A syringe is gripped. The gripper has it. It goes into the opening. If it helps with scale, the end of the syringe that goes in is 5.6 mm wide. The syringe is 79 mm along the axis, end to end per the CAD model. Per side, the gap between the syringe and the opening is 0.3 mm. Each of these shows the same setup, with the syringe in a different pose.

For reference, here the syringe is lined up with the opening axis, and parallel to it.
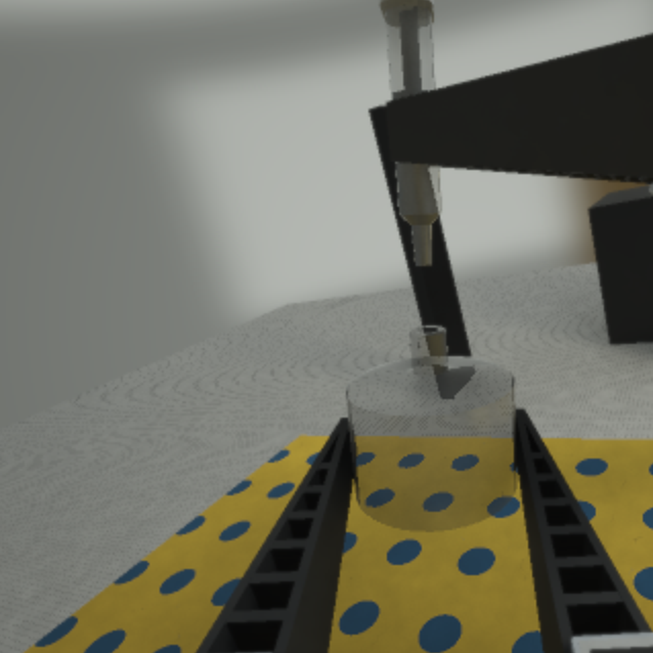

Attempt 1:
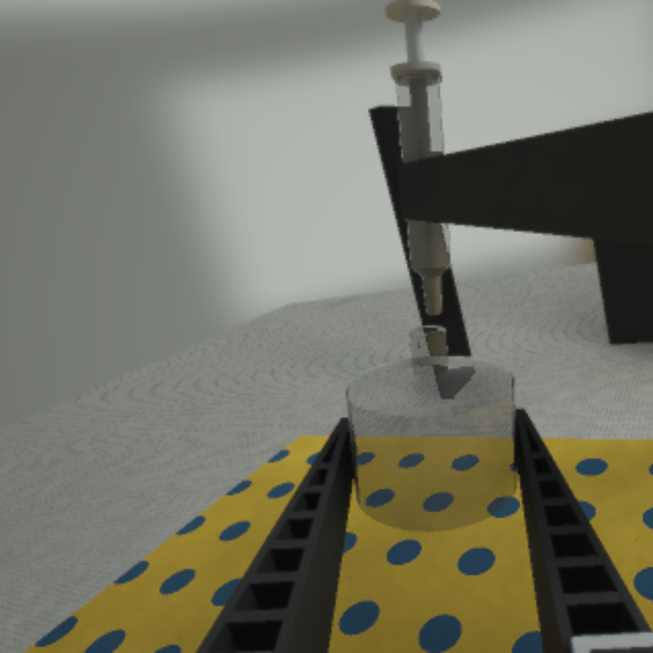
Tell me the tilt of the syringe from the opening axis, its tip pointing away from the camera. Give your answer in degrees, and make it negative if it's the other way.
1.0
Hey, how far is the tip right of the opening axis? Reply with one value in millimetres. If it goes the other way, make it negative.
2.1
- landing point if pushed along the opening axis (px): x=434, y=326
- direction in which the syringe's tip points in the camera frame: [0.06, 0.97, 0.23]
